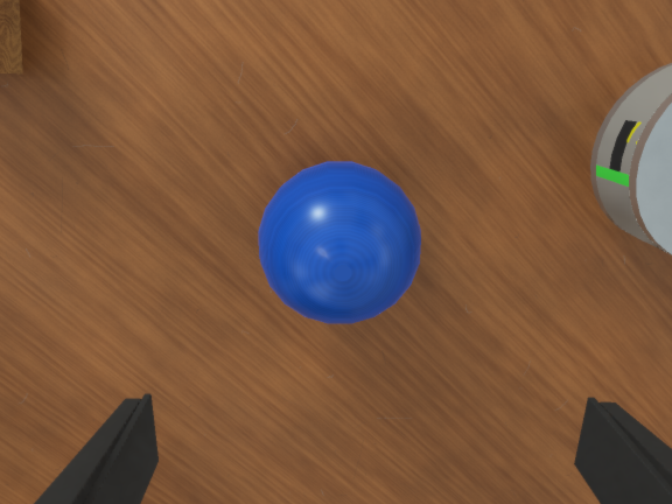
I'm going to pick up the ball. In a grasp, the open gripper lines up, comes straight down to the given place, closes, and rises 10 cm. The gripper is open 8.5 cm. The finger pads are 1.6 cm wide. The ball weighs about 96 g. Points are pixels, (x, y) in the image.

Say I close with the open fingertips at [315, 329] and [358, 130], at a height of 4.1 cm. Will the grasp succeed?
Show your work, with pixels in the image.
Way in: clear.
The fingers overlap it by 2.6 cm from their tips.
Width at the pads: 6.5 cm
Once gripped, the pads press on it about 10° from head-on.
Weight: about 96 g
Center of mass: [339, 242], 0.3 cm horizontally from the middle of where it's gripped
The pads can hold that.
Answer: Yes.
